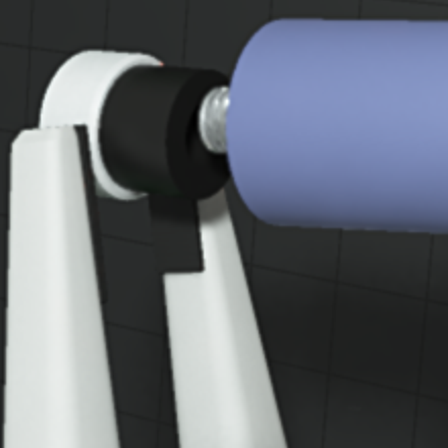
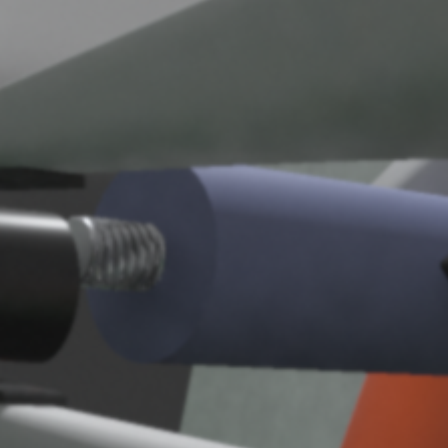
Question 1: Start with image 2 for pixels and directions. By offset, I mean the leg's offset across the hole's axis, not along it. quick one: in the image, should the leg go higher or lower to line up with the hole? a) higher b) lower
b
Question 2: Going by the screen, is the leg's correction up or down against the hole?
The correction is down on the screen.
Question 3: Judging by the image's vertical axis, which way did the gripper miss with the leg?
Up
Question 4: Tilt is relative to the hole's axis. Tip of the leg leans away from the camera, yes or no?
No
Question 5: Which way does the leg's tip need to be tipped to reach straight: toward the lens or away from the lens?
Away from the lens, by 3°.
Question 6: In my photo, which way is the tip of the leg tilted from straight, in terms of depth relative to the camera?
Toward the camera
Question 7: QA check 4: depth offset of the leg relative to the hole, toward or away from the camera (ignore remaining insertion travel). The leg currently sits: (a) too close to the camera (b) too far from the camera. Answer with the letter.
b
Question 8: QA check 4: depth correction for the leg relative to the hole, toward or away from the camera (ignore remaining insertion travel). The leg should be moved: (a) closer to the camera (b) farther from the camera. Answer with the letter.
a
